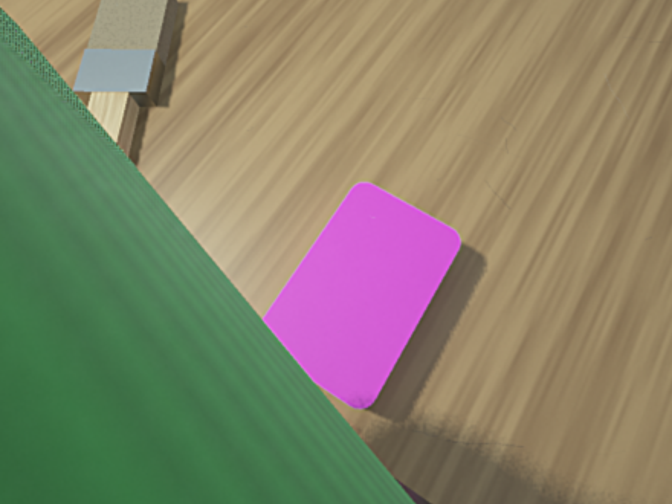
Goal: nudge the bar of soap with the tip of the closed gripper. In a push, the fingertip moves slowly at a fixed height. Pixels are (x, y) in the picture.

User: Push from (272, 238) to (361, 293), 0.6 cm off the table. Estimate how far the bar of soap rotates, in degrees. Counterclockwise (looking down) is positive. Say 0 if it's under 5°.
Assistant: 0
